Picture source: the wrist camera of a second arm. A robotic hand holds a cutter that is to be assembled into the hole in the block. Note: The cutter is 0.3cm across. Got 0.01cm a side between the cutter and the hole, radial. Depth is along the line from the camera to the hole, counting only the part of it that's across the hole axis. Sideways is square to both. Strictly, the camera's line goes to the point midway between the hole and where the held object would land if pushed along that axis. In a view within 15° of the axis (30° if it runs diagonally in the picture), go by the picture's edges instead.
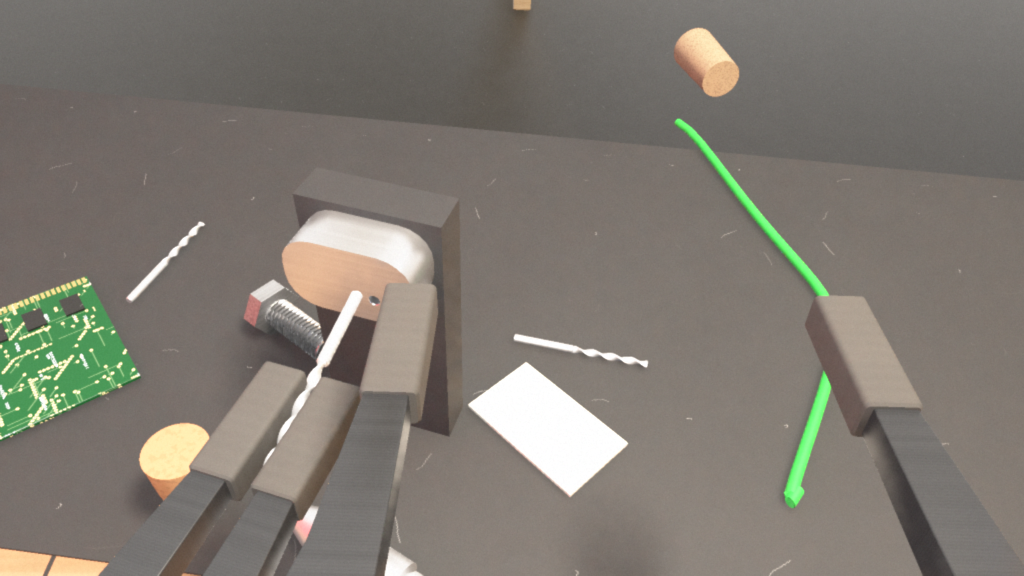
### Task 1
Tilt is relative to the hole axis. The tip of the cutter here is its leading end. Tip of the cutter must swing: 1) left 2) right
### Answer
2

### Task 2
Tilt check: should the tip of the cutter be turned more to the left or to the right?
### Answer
right

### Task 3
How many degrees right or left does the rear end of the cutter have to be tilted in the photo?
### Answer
5° left.

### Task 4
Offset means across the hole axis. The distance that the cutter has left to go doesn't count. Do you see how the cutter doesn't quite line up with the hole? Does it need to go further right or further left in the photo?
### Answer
It needs to go further right.

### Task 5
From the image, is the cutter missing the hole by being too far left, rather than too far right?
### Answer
Yes

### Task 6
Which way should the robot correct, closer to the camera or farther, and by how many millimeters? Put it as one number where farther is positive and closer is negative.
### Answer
+8 mm
